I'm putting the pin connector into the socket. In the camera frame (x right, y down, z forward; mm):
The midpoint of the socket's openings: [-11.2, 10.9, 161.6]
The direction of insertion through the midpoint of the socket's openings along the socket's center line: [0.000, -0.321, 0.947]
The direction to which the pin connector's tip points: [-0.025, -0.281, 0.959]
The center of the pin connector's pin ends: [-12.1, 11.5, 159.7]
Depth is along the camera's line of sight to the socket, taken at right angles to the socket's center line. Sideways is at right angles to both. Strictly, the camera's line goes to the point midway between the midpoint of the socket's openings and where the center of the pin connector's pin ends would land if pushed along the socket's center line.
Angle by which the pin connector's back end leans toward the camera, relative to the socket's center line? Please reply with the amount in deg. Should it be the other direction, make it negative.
3

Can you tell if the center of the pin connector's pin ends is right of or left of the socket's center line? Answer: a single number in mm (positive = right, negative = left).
-0.8

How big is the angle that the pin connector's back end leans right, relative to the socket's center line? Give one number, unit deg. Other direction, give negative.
1
